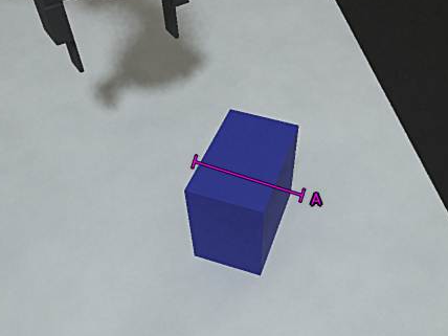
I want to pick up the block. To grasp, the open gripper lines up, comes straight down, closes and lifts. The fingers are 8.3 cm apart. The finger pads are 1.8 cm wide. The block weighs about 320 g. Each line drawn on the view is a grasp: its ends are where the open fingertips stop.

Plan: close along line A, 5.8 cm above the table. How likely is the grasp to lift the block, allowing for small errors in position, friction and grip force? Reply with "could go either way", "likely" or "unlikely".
likely
